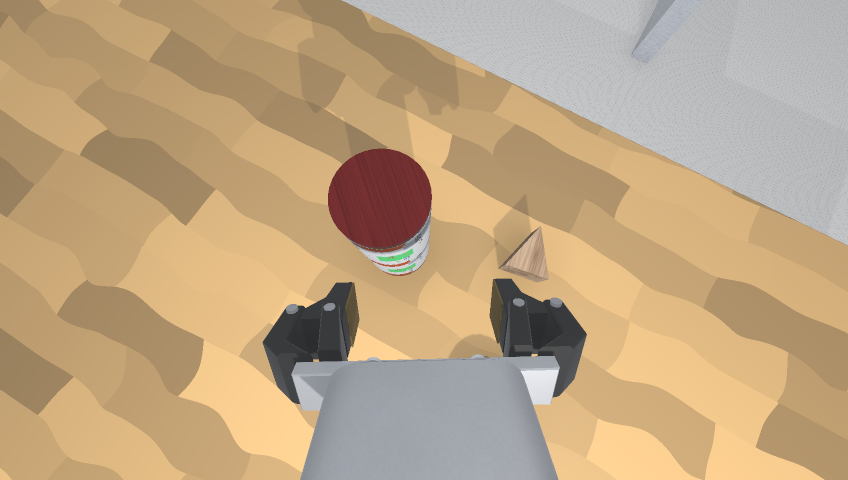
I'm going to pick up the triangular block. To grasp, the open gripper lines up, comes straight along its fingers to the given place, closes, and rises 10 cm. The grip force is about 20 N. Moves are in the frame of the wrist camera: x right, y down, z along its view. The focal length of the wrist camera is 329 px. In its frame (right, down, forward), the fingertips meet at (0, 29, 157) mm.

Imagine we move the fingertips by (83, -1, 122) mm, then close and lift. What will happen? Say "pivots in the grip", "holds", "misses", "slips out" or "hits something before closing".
holds

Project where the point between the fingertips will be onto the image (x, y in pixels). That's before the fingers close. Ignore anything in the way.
(521, 272)

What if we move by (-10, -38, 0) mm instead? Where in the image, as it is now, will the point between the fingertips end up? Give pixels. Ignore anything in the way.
(403, 220)

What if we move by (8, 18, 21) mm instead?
(439, 326)

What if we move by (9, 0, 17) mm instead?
(441, 294)

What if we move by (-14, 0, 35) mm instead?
(399, 289)
